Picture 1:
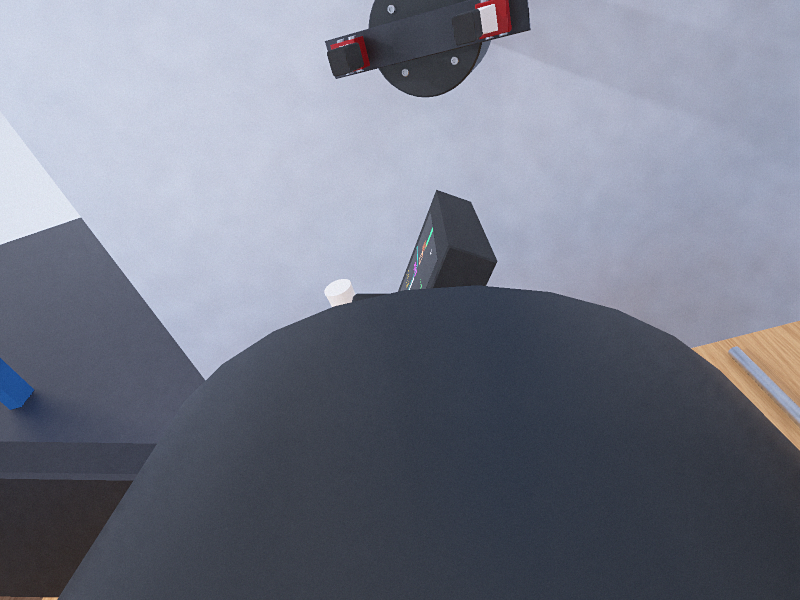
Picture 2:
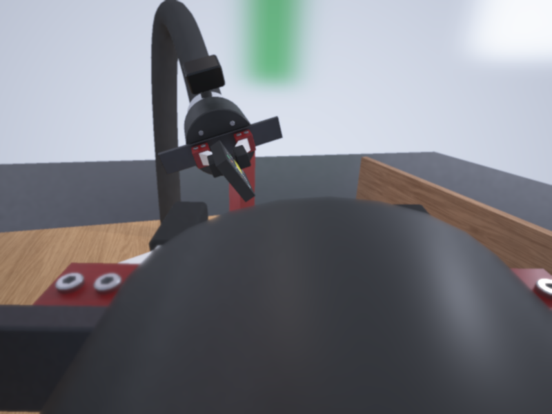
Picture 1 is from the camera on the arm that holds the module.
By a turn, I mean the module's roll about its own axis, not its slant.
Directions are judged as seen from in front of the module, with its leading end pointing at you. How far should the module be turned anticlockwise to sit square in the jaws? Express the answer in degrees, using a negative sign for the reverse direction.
-18.5
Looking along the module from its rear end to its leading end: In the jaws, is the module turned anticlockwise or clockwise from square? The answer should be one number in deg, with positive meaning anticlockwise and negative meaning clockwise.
-18.5
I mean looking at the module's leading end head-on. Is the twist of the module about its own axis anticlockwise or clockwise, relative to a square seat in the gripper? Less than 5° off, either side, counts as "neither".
Anticlockwise
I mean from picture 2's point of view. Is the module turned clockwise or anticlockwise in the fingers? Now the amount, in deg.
18.5° anticlockwise
